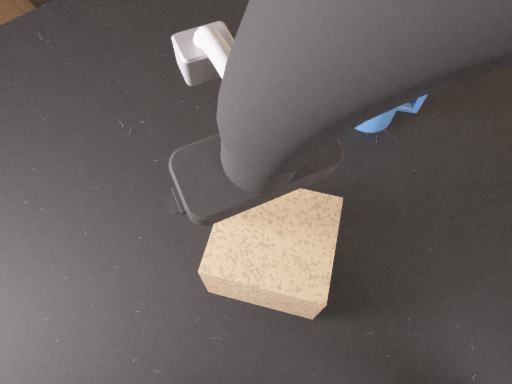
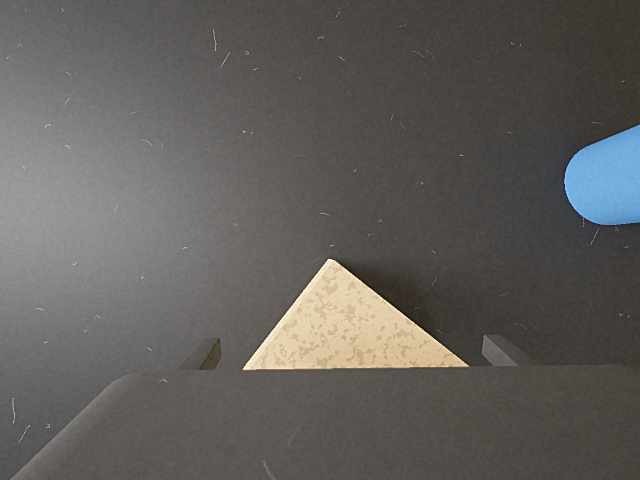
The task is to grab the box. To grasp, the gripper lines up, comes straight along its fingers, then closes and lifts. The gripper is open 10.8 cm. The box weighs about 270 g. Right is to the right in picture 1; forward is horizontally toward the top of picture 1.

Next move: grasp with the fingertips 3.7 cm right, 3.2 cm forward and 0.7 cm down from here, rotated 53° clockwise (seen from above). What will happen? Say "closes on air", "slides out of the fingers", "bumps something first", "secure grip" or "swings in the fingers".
closes on air
